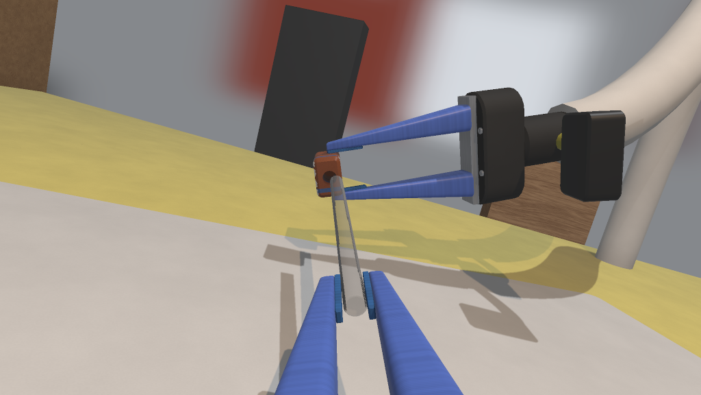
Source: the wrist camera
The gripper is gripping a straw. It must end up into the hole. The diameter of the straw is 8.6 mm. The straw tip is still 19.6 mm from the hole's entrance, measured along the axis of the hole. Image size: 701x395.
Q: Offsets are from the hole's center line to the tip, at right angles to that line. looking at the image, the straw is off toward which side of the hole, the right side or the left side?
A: the right side

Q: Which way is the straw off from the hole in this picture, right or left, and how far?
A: Right, 4.6 mm

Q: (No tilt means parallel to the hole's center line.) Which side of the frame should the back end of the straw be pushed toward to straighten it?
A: Left

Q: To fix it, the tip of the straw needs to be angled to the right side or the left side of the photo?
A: It needs to be angled to the right side.

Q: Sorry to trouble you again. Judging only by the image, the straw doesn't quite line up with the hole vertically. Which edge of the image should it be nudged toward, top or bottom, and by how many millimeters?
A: Bottom, 1.5 mm

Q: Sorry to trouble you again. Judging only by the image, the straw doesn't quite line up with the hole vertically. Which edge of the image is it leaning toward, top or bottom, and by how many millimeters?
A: Top, 1.5 mm

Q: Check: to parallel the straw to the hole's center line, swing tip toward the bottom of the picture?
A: yes

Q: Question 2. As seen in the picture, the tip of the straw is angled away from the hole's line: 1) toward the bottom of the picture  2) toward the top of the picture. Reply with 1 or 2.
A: 2

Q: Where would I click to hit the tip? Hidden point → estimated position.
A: [336, 181]

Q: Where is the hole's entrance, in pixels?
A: [329, 177]

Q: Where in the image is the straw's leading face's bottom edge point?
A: [336, 187]

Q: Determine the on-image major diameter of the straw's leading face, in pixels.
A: 13 px

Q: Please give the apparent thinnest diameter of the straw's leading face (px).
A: 12 px

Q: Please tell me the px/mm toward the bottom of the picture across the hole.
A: 1.4

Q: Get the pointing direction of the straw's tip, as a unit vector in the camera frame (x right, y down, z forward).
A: [-0.08, -0.34, 0.94]

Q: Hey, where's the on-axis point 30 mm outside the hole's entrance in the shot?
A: [329, 187]

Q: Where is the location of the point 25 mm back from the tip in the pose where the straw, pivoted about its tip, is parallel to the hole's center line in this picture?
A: [336, 190]

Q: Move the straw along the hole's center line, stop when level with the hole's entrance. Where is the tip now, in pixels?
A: [336, 175]

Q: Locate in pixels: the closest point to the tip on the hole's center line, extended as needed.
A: [329, 183]
